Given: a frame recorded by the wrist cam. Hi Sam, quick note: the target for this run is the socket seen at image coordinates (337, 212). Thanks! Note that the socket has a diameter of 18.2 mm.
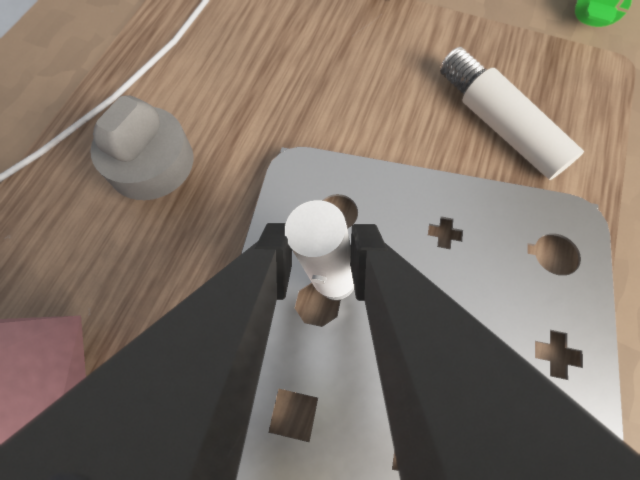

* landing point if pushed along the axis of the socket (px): [336, 282]
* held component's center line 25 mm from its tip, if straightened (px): [339, 261]
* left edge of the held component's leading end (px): [318, 280]
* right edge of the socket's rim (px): [358, 214]

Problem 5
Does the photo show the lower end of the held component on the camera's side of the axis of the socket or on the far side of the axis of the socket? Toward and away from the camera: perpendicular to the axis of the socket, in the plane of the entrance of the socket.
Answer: camera's side
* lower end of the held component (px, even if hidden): [336, 281]
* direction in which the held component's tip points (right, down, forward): [0.15, 0.38, 0.91]
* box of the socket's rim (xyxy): [317, 194, 358, 230]
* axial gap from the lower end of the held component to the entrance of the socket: 1.9 mm
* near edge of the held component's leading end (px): [335, 299]

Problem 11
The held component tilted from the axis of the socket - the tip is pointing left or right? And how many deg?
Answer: right, 9 degrees
